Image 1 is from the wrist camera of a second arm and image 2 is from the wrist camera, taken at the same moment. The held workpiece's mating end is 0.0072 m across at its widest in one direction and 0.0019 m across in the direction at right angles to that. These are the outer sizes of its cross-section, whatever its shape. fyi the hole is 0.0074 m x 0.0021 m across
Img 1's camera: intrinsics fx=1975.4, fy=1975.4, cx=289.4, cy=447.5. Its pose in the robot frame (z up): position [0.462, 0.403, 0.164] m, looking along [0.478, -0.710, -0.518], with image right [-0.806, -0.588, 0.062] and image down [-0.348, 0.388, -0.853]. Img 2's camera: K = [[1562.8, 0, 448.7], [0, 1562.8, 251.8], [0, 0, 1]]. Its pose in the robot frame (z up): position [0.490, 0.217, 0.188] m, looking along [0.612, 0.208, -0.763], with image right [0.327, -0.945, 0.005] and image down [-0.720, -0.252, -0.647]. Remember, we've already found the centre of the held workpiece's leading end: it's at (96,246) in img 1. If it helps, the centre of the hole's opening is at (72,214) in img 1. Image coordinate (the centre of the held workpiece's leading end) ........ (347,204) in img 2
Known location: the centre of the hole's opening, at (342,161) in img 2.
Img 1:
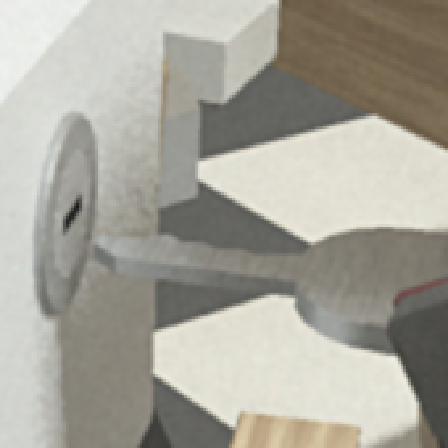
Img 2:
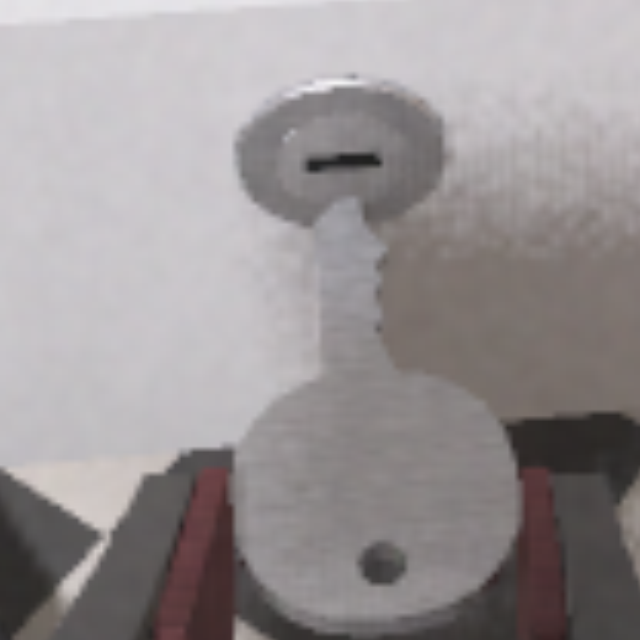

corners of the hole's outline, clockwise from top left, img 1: (81,191), (81,209), (62,238), (62,219)
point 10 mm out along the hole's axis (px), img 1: (165,227)
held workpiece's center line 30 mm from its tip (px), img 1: (379,285)
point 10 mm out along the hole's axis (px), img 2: (349,238)
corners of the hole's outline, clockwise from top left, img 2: (304,157), (379,151), (380,166), (305,172)
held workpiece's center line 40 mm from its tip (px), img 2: (382,562)
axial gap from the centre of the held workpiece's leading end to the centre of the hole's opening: 2.6 mm
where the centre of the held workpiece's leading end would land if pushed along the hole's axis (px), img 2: (345,185)
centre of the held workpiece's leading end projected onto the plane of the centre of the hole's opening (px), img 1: (72,243)
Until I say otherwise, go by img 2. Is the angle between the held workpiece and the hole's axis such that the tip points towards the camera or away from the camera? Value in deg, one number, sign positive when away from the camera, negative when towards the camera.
0
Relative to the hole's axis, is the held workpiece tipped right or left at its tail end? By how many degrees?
0°
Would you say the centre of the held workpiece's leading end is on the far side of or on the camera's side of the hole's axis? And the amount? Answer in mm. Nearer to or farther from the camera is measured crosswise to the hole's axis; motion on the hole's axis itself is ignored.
far side, 3.4 mm
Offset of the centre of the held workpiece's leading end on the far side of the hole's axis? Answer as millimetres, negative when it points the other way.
3.4
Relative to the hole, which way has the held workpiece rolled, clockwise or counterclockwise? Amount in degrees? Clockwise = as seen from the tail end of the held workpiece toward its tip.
0°
